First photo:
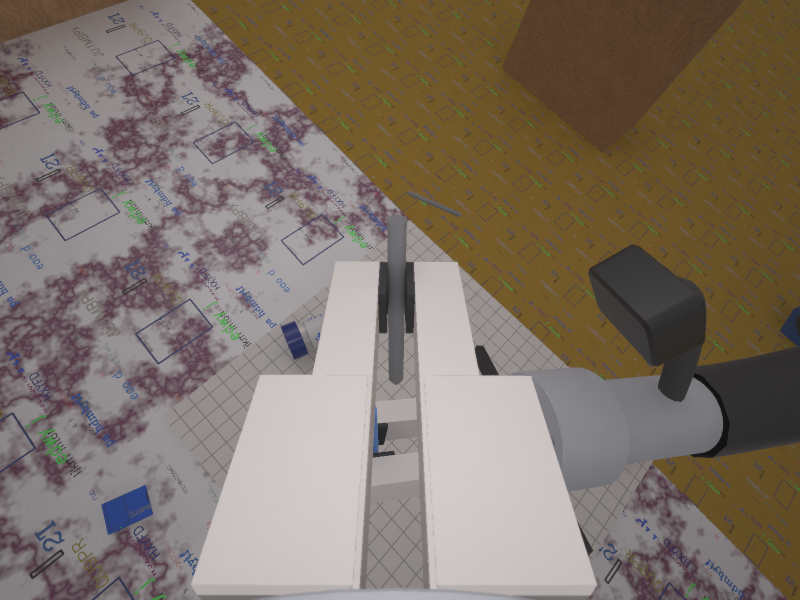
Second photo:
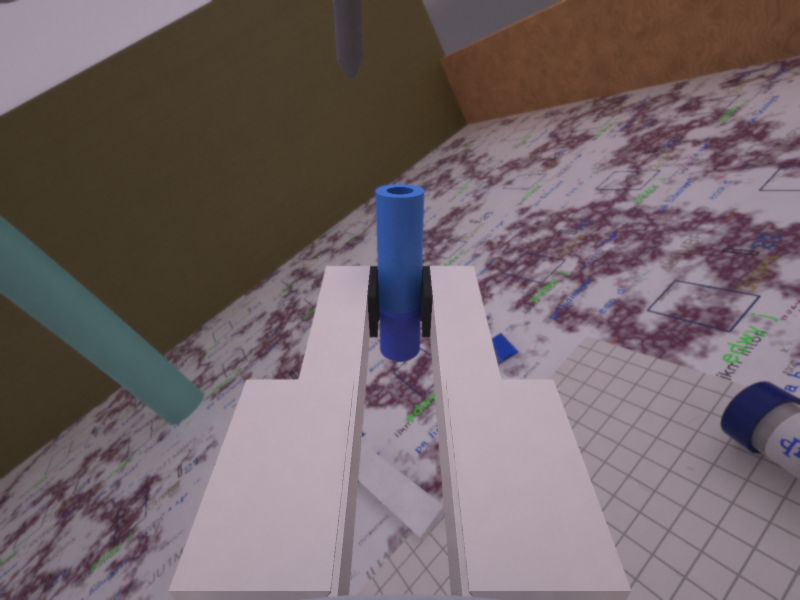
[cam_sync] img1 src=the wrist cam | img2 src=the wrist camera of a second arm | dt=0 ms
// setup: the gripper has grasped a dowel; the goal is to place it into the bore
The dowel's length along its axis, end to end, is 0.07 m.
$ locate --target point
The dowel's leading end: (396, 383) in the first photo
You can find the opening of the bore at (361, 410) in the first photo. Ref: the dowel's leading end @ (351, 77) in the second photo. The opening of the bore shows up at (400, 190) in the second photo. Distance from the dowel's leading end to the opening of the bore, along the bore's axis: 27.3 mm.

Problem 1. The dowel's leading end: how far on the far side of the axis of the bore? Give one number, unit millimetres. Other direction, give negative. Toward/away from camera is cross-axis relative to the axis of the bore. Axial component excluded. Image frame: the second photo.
-12.4
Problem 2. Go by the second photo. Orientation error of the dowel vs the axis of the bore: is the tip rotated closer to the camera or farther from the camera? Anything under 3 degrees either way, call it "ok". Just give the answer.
ok
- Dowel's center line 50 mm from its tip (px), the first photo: (396, 277)
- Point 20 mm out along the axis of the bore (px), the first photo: (359, 381)
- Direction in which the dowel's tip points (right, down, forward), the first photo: [-0.01, 0.77, 0.63]
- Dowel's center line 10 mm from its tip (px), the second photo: (348, 20)
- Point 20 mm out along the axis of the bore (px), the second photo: (400, 109)
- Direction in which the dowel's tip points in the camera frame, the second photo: [0.00, 0.87, 0.50]
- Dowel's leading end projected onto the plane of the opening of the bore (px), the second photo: (357, 205)
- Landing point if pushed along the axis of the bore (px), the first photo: (395, 425)
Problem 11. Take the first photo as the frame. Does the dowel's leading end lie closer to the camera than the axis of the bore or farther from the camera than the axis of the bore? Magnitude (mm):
Closer, 8.1 mm
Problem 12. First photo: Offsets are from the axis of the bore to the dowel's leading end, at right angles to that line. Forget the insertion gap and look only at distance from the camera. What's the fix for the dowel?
Move it away from the camera.
